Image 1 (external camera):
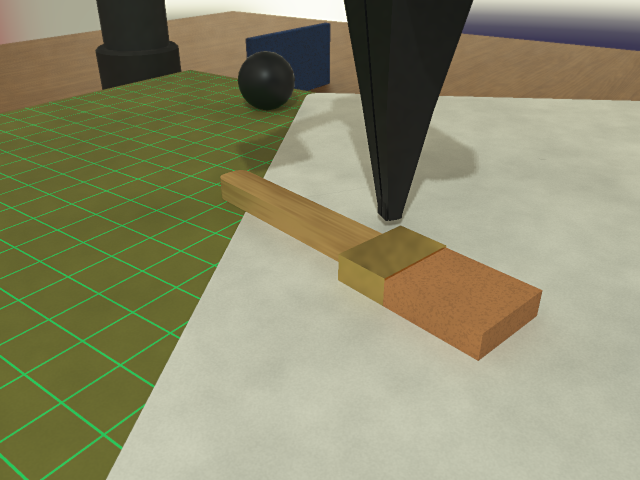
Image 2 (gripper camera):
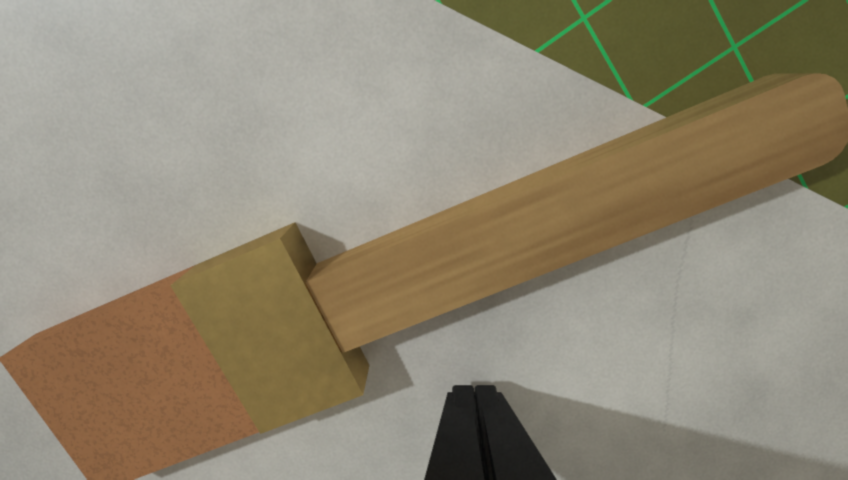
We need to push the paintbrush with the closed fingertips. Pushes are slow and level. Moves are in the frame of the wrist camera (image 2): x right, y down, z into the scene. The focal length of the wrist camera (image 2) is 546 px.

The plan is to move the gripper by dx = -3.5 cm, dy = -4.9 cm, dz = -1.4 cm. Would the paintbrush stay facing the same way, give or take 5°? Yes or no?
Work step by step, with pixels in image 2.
The push goes from [473, 401] to [316, 190].
In image 2, it goes mostly up.
The center of mass is at [344, 301].
The push's line passes right of the center of mass.
Pushing up, right of the center of mass, turns it counterclockwise.
Answer: No

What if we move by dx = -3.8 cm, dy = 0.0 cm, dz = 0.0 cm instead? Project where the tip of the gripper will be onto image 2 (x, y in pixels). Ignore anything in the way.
[313, 401]
